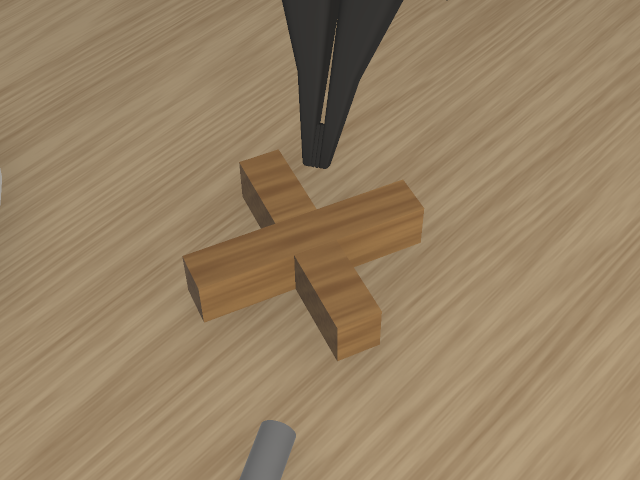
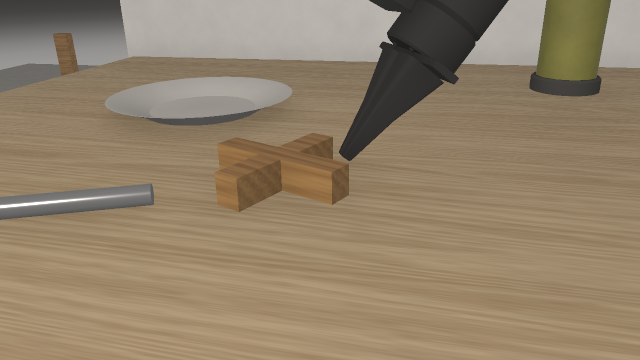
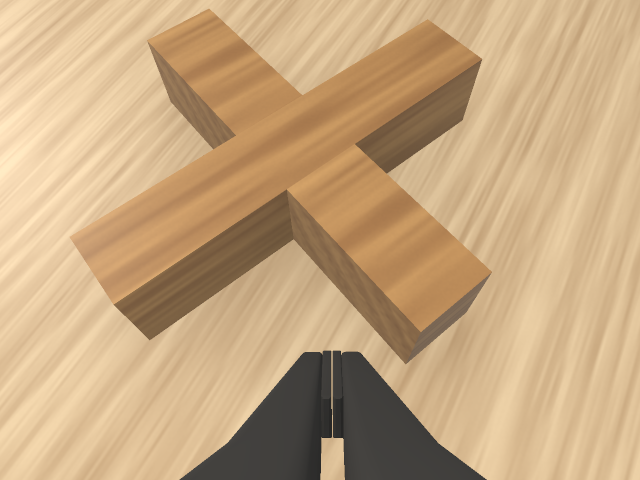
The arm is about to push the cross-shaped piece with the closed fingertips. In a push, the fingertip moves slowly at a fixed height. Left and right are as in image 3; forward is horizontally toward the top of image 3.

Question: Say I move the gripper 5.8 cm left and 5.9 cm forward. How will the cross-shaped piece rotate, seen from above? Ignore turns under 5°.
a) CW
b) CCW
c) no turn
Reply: a

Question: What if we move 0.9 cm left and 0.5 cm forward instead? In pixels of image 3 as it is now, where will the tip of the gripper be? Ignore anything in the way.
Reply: [292, 344]

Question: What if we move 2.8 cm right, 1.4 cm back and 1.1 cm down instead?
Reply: [452, 438]
